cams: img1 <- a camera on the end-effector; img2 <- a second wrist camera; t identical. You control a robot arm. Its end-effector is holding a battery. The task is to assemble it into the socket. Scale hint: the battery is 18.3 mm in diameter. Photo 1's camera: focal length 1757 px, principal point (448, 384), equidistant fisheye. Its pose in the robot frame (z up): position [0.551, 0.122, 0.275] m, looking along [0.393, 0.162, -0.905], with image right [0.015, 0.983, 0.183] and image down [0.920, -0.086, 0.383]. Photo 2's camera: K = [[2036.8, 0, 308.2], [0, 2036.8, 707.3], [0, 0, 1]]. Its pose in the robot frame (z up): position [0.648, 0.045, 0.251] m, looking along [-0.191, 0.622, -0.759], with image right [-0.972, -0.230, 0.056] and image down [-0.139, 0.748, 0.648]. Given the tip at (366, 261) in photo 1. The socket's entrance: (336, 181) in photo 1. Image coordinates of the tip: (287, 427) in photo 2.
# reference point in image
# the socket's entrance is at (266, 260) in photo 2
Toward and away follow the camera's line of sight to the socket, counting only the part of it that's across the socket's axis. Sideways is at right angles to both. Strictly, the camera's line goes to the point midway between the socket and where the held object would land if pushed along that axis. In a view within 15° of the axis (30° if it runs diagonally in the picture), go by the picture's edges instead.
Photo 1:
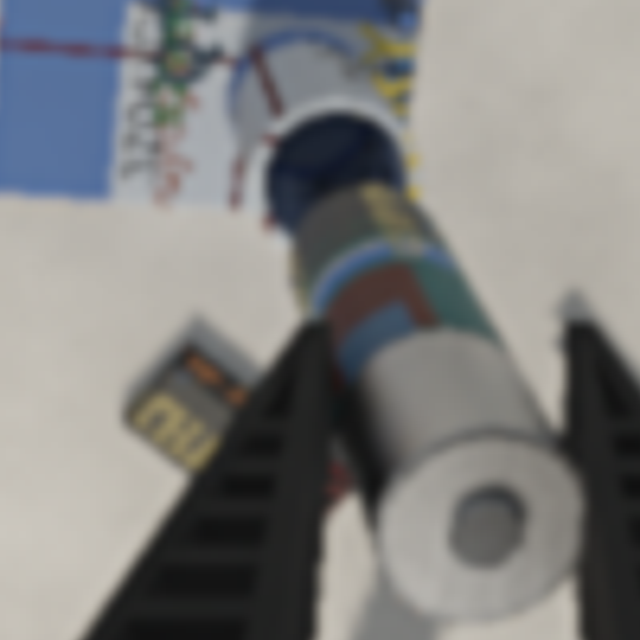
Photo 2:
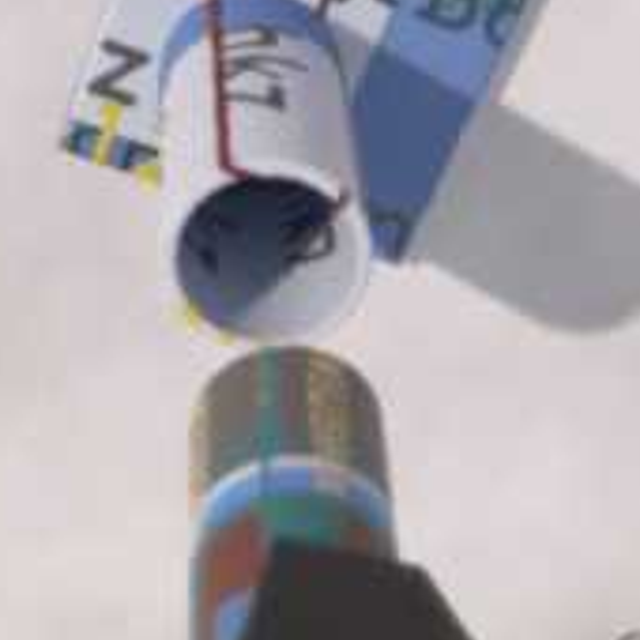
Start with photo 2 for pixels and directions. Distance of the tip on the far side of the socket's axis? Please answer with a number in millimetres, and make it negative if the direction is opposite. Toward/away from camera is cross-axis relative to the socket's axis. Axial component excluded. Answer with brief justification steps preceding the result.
Photo 2: tip at (287, 427), socket at (266, 260)
Photo 1: tip at (366, 261), socket at (336, 181)
Let g be the gap along the axis, d the offset away from photo 2's camera, and s the offset to the right in photo 2
s ≈ 0.6 mm
In photo 2 it looks 15.6 mm out along the axis: 0.47 g + 0.88 d = 15.6
In photo 1 it looks -0.6 mm across the axis (right is positive): 1.0 d + 0.07 s = -0.6
Solving: g = 34.4 mm, d = -0.6 mm
Answer: -0.6
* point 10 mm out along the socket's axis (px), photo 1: (345, 203)
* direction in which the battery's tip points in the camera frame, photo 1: [-0.19, -0.40, 0.90]
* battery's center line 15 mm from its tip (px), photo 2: (292, 518)
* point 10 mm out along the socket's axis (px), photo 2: (270, 306)
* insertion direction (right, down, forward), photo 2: [-0.06, -0.65, 0.76]
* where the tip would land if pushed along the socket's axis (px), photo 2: (271, 254)
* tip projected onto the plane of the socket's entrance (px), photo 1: (330, 178)

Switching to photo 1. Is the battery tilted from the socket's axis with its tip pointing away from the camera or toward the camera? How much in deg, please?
toward, 1°
